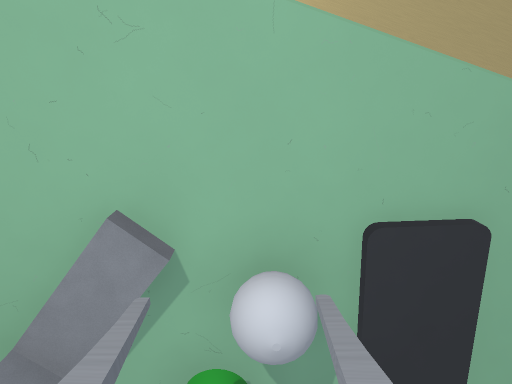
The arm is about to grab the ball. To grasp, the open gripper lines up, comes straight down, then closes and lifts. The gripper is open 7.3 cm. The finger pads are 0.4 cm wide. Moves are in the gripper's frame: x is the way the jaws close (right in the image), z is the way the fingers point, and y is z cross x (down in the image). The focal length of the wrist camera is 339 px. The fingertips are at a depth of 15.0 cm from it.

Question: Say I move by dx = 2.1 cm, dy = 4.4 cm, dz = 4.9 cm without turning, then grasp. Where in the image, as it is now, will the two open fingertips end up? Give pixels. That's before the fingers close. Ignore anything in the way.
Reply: (213, 315) and (332, 314)

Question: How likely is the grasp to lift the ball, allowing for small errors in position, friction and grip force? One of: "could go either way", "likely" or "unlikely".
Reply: likely

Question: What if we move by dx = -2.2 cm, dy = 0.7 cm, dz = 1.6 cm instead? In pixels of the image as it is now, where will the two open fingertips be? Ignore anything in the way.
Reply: (116, 295) and (264, 292)

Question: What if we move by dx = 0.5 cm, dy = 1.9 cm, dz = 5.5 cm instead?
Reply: (188, 276) and (307, 274)

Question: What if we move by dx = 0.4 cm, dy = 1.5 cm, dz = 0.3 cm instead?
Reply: (163, 326) and (321, 323)
